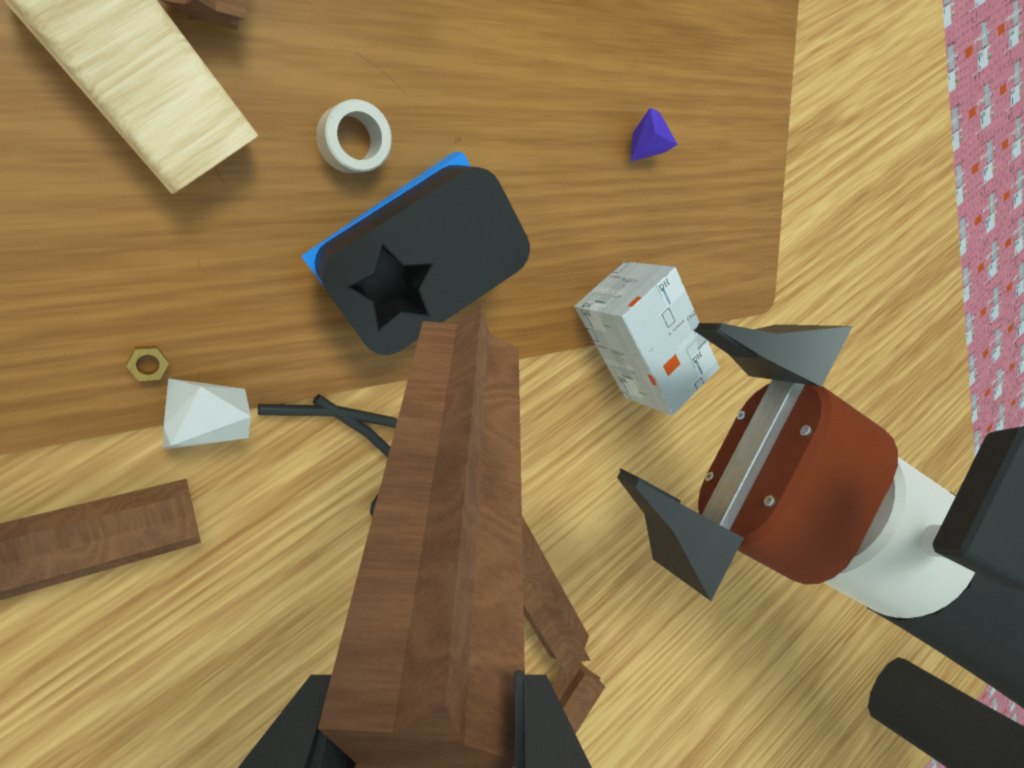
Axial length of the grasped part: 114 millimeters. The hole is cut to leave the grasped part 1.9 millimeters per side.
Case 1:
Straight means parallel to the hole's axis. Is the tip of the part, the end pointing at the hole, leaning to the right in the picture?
Yes

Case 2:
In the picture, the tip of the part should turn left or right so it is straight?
left

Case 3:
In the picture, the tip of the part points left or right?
right

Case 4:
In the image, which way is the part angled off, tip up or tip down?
Tip up

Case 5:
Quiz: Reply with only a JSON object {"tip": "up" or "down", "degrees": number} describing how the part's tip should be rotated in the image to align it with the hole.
{"tip": "down", "degrees": 11.8}

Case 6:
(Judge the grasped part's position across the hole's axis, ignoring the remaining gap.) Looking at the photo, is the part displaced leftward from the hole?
No

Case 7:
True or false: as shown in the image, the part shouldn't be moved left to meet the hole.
False

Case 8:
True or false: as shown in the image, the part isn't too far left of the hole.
True

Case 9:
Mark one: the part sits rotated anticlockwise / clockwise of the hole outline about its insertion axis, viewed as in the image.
clockwise

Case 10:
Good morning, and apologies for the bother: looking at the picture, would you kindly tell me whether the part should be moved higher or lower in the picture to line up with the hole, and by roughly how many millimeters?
Lower, by 2.4 mm

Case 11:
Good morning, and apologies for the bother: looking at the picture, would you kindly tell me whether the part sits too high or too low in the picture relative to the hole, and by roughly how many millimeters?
Too high, by 2.4 mm
